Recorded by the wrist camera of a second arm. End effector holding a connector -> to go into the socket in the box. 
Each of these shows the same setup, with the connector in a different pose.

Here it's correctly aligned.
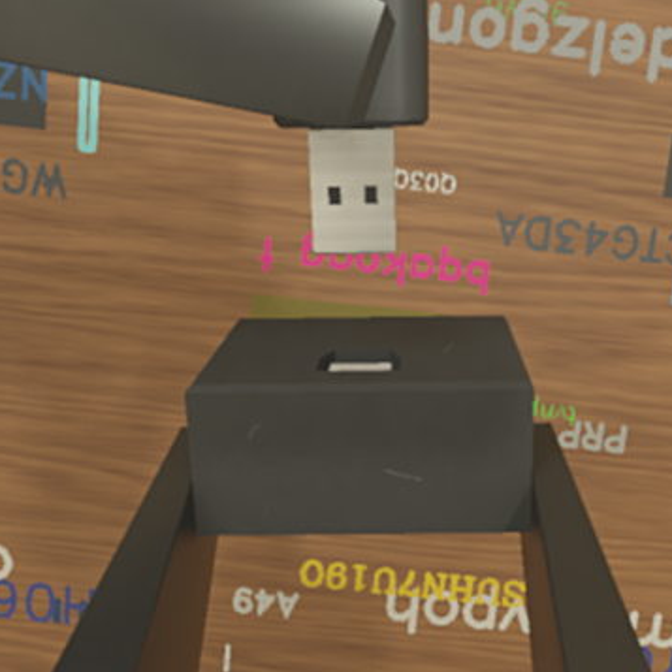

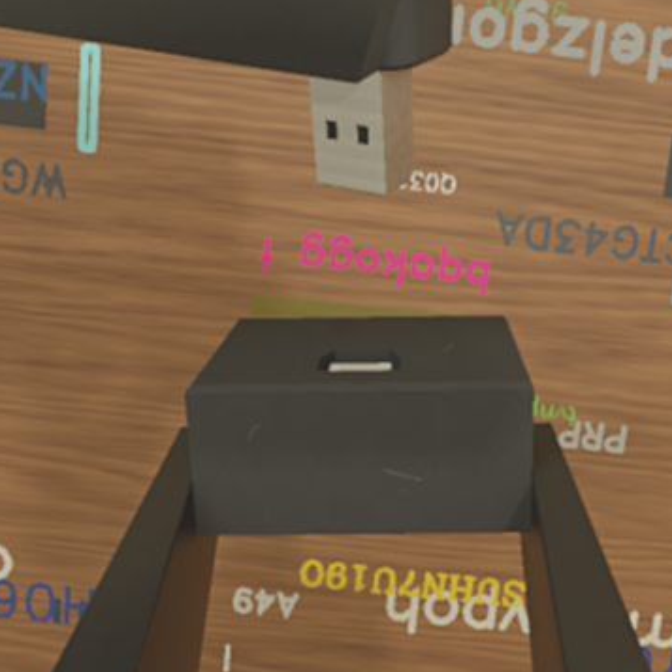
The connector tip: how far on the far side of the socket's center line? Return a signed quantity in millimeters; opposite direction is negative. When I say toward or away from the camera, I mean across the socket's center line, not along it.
-0.1
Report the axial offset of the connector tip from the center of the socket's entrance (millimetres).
18.5

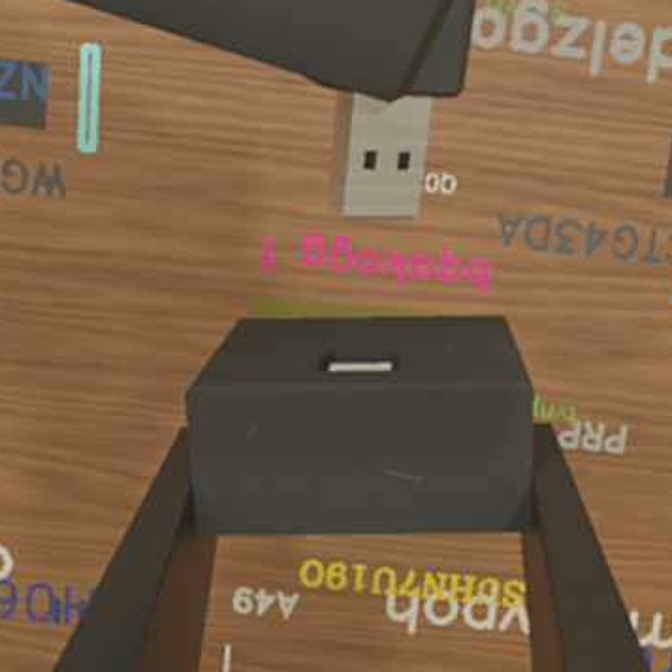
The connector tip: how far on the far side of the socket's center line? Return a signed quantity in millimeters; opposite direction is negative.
0.8
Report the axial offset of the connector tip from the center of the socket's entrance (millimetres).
15.6

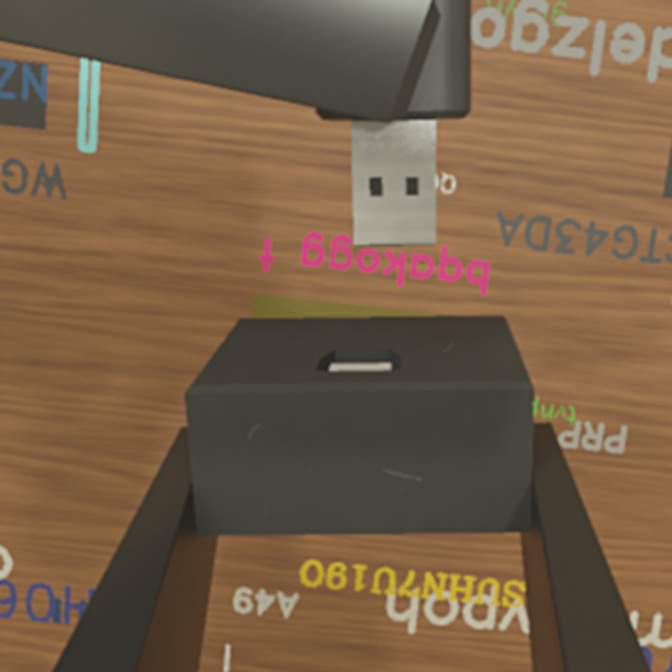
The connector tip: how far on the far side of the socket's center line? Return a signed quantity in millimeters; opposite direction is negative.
-0.2
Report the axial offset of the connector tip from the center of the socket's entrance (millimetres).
12.2

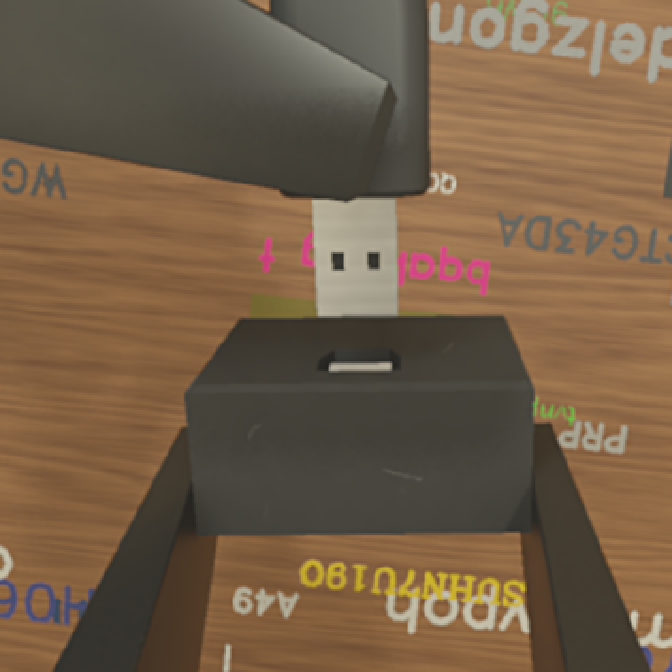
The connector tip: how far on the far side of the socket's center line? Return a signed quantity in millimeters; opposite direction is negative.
0.1
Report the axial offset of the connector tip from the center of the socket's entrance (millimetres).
5.3

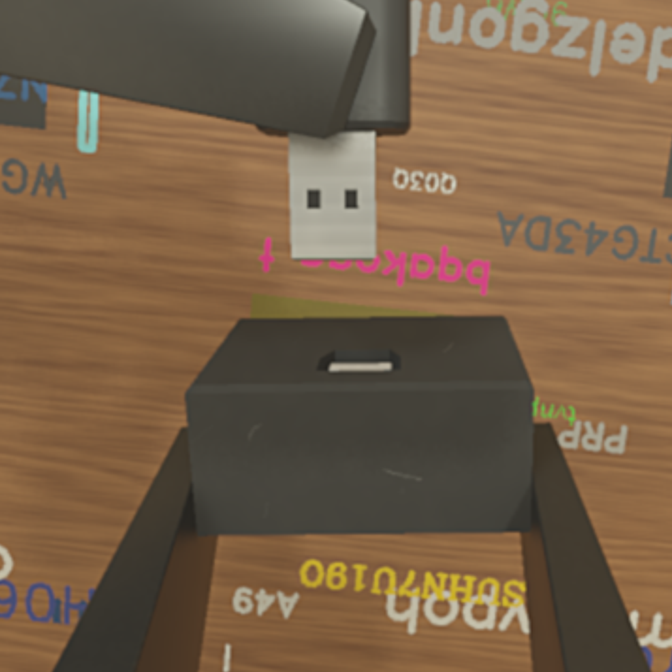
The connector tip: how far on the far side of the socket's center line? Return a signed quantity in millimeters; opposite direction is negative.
-3.0
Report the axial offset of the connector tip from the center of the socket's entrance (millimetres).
11.2

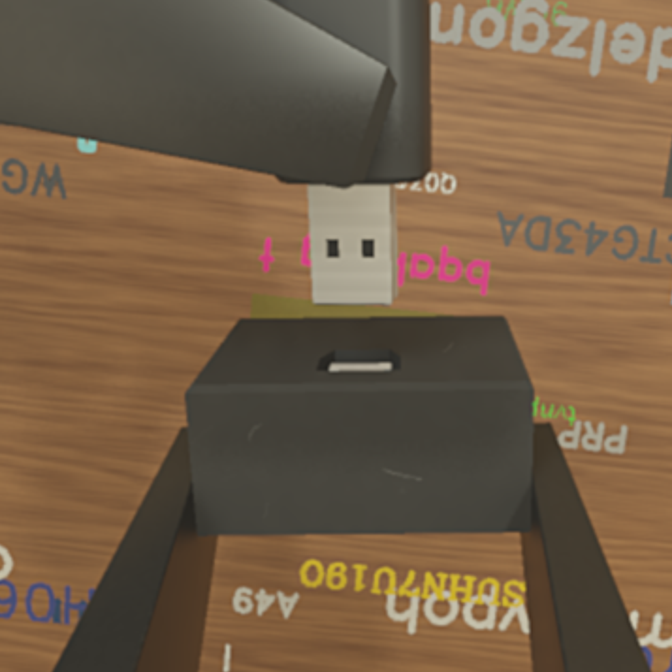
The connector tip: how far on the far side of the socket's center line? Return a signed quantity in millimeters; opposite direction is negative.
0.0
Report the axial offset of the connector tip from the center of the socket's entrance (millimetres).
6.6

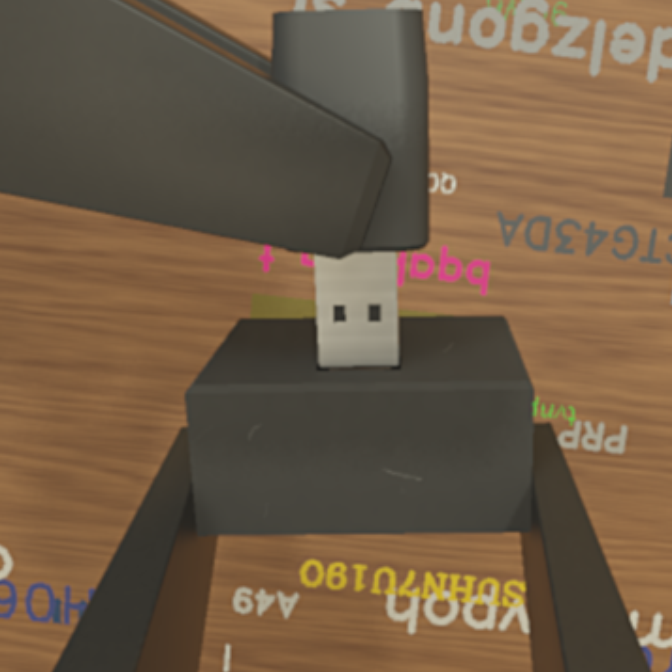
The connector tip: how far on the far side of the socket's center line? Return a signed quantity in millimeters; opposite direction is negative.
-0.1
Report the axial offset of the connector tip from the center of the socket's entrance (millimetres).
0.2
